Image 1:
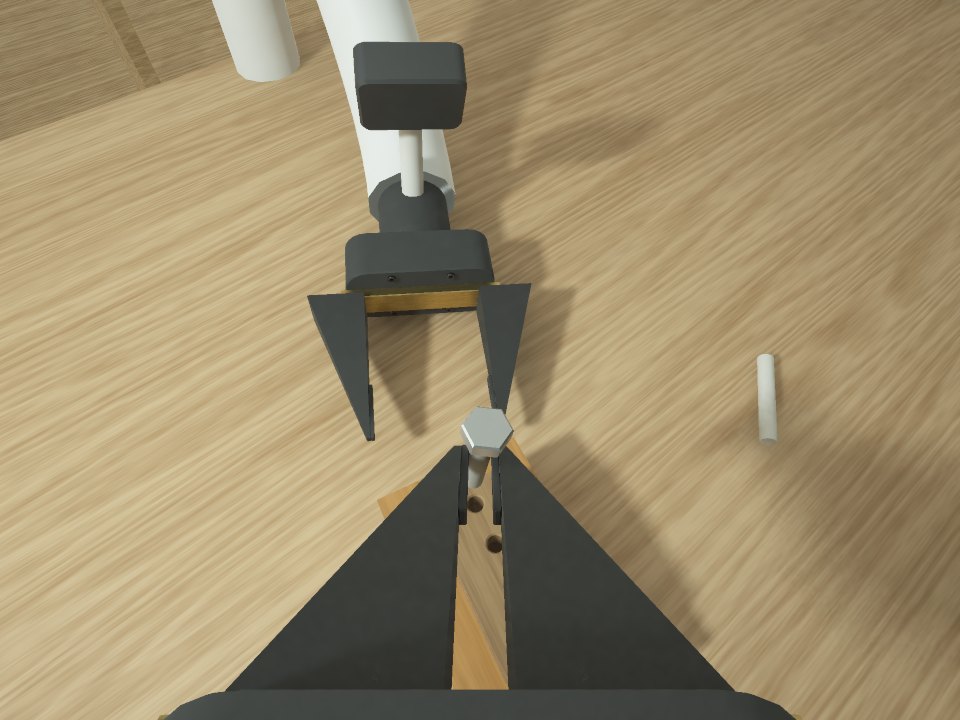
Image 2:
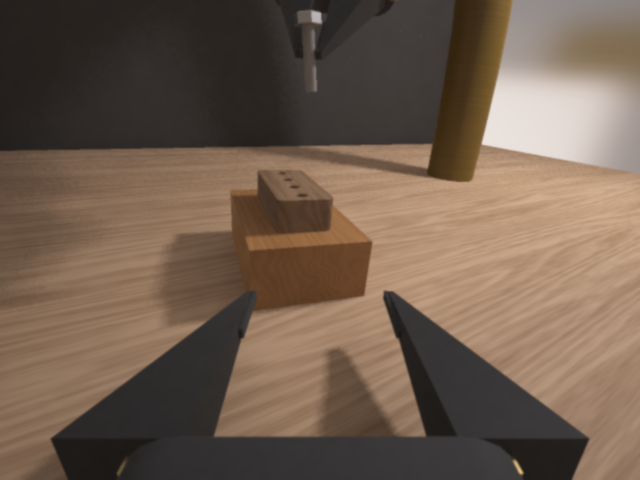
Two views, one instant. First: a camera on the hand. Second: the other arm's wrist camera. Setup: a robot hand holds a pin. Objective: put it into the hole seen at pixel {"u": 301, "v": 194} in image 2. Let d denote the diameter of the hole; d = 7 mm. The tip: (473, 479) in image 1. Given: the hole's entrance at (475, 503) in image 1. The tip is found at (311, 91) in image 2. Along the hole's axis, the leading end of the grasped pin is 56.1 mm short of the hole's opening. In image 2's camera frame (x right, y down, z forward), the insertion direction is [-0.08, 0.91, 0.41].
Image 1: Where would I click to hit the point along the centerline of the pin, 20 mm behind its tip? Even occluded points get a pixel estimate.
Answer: (480, 453)
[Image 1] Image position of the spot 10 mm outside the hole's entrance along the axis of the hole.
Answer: (475, 495)
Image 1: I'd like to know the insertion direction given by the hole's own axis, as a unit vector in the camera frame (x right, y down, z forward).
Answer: [0.00, 0.56, 0.83]
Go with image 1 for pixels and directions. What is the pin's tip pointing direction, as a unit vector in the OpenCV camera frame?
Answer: [-0.12, 0.55, 0.82]
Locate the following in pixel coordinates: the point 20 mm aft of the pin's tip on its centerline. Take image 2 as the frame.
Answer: (309, 50)
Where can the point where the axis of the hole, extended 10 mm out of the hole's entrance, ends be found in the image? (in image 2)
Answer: (302, 178)
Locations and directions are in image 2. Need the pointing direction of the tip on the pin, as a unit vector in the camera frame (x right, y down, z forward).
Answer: [0.04, 0.92, 0.40]
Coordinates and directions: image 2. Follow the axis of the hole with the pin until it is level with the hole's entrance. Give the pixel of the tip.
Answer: (305, 189)
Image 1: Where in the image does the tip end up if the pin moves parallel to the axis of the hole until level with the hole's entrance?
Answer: (474, 531)
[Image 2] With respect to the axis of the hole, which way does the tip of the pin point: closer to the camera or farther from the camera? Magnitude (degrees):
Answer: 1.0° closer
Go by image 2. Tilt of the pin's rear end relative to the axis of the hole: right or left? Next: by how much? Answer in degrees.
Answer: 6.7° left
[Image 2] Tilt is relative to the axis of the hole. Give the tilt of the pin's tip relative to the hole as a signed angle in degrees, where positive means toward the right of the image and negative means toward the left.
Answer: +6.7°
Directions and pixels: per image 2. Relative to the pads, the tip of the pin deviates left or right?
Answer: right
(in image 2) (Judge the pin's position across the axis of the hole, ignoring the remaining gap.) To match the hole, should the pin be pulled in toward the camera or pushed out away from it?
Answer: Pulled in
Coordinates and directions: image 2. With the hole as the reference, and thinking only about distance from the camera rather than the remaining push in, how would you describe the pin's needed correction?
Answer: Closer to the camera
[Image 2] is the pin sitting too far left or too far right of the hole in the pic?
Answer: too far right
